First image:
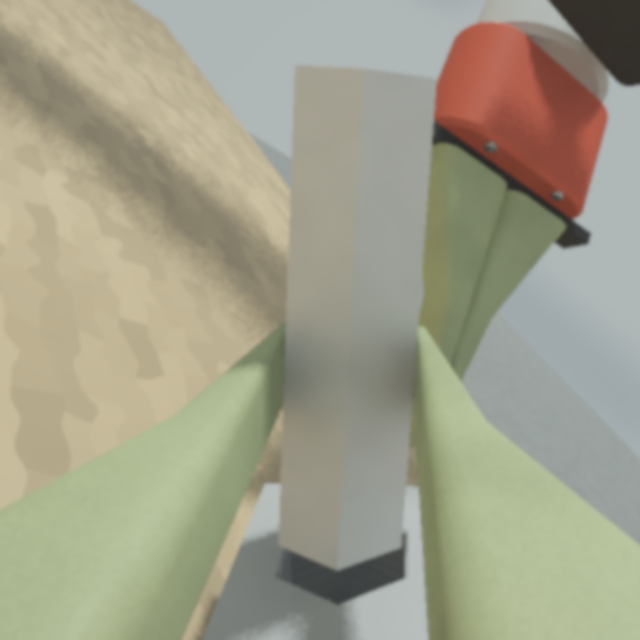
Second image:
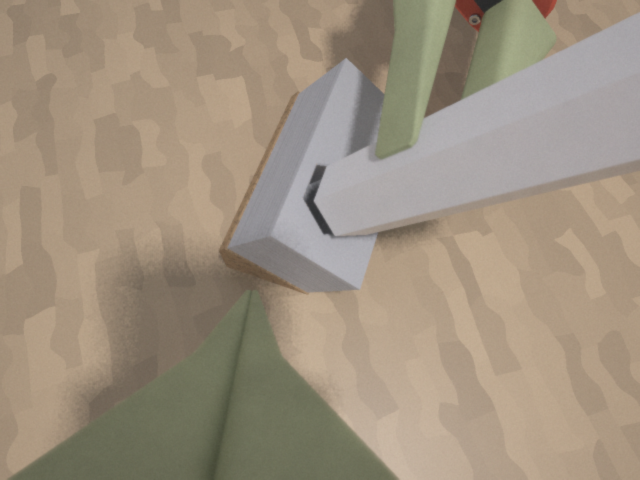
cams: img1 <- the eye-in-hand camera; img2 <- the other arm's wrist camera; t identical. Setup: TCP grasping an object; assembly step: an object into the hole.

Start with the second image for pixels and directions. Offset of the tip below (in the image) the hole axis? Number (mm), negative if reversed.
+1.8

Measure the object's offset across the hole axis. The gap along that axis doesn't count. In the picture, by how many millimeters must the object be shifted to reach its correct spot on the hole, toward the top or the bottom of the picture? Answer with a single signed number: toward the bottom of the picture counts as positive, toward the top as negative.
-1.8 mm

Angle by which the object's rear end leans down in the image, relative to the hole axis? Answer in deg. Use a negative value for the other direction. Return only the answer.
-1

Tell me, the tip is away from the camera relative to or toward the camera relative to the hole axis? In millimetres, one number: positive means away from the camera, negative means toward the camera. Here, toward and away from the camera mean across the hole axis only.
-0.6

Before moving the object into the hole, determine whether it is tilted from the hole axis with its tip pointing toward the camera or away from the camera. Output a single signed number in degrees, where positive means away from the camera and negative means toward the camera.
+1

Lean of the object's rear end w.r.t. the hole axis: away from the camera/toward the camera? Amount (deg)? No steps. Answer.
toward, 1°
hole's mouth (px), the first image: (345, 552)
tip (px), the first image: (343, 524)
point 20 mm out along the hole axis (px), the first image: (348, 473)
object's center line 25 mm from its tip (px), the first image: (348, 425)
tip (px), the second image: (346, 201)
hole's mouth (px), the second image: (337, 199)
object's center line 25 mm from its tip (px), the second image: (391, 185)
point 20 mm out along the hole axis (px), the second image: (370, 188)
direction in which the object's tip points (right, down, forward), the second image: [-0.56, 0.14, 0.81]
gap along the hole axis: 6.1 mm
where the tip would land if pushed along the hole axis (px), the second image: (337, 204)
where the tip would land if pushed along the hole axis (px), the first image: (342, 547)
